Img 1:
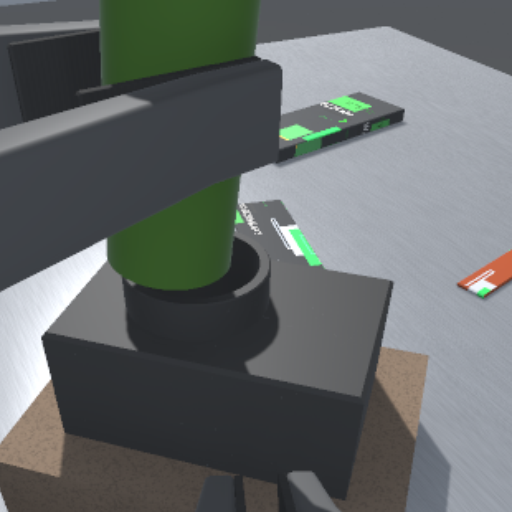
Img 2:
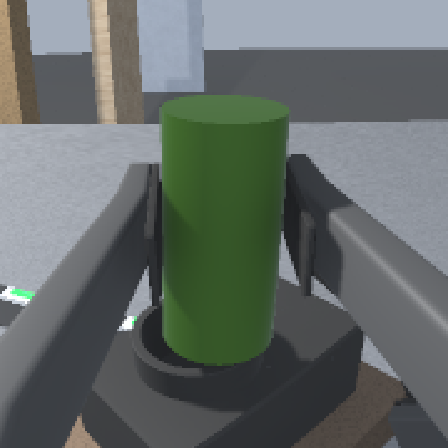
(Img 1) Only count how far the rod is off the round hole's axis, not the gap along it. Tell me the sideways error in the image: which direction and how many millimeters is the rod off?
Left, 7.0 mm
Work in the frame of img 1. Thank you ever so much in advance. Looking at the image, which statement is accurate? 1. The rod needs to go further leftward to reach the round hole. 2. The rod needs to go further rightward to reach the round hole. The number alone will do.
2
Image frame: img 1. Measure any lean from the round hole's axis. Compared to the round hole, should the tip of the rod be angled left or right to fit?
Right.
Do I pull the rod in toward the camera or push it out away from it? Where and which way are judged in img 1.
Push it out away from the camera, 10.8 mm.
